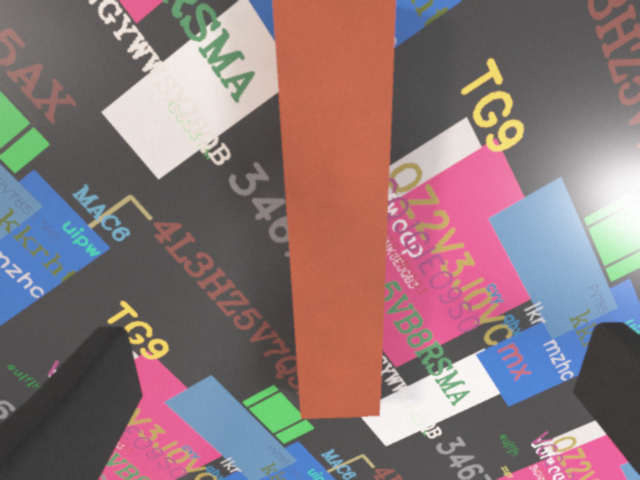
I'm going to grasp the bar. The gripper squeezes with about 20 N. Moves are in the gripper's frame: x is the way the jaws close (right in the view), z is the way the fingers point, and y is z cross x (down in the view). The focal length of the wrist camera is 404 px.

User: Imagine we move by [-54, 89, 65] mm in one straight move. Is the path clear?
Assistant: No.

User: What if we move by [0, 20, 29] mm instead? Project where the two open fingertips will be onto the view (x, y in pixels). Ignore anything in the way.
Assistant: [184, 353] and [513, 350]

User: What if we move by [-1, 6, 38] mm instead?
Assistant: [182, 300] and [506, 297]

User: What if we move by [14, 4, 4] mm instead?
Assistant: [200, 365] and [622, 361]

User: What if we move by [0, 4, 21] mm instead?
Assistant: [167, 326] and [536, 323]

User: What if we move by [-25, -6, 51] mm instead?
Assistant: [119, 251] and [427, 249]

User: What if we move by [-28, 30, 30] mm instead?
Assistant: [104, 376] and [423, 373]
